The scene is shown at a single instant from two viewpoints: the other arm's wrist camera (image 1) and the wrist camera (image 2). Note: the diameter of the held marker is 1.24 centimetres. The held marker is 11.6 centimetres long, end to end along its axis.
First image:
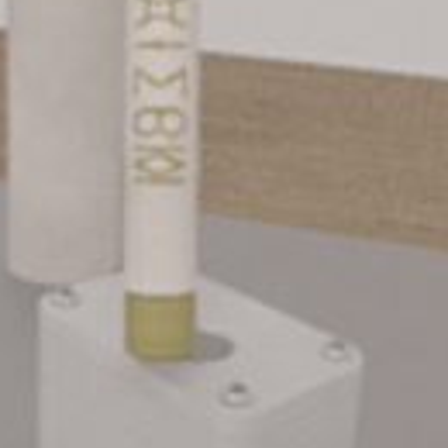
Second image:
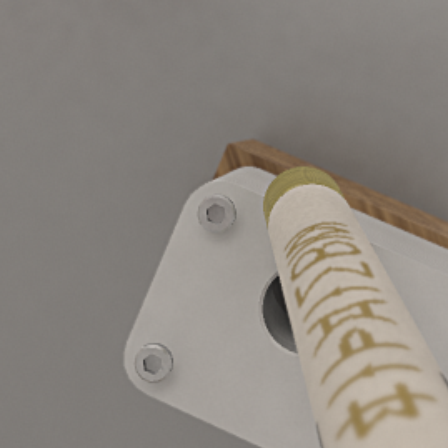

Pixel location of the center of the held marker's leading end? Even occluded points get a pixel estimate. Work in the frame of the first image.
(159, 355)
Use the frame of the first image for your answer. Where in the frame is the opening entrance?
(196, 343)
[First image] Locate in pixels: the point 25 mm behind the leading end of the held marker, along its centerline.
(160, 210)
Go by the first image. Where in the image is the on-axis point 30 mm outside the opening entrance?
(205, 193)
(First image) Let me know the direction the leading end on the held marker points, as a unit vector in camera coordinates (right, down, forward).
[-0.01, 1.00, 0.05]
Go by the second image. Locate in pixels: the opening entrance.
(307, 310)
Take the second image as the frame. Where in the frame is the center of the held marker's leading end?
(302, 203)
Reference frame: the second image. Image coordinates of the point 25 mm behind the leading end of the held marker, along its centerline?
(323, 256)
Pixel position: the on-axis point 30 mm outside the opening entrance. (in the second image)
(302, 353)
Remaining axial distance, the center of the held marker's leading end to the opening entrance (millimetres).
5.7 mm
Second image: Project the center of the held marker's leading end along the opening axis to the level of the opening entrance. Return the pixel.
(303, 200)
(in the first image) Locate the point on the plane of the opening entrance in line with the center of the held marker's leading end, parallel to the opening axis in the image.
(157, 384)
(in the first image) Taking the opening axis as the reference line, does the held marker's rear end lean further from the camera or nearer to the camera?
further
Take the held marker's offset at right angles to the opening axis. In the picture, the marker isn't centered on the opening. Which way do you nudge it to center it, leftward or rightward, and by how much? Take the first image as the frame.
Rightward, 6.5 mm
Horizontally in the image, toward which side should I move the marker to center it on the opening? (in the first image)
The right.
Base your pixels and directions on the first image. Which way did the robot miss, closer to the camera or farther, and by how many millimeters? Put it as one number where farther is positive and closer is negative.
-16.5 mm
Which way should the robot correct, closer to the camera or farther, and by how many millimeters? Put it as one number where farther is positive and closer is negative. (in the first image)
+16.5 mm
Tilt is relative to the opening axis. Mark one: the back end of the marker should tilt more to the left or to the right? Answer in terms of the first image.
right
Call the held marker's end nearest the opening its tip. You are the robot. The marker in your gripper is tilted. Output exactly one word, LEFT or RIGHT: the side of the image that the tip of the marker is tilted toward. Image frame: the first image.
RIGHT
